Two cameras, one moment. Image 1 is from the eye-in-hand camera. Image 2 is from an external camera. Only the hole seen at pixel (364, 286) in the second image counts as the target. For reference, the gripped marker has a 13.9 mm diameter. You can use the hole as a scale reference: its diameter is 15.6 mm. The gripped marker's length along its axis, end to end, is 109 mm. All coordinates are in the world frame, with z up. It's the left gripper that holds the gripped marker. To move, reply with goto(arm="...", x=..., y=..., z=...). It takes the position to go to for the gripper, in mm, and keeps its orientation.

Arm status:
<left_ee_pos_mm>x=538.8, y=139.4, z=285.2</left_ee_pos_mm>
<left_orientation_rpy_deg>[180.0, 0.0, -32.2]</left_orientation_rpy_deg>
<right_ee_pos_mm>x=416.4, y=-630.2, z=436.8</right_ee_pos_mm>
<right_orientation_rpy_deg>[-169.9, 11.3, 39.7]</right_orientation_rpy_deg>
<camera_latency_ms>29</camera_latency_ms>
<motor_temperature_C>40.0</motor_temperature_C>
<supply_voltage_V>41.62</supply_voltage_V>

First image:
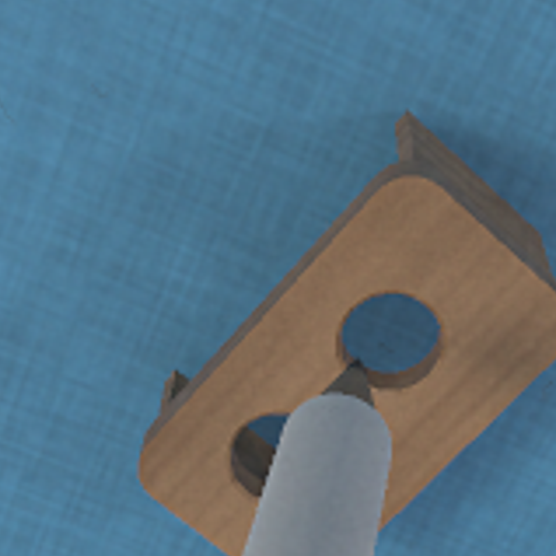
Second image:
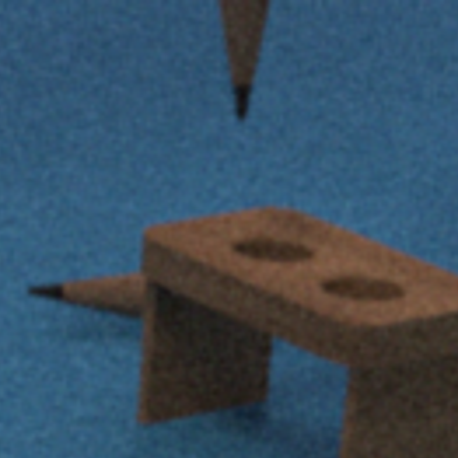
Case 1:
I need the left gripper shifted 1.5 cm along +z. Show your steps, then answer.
Now at x=538.8, y=139.4, z=285.2
Move by x=0.0, y=0.0, z=15.0
x: 538.8 + 0.0 = 538.8
y: 139.4 + 0.0 = 139.4
z: 285.2 + 15.0 = 300.2
Answer: goto(arm="left", x=538.8, y=139.4, z=300.2)
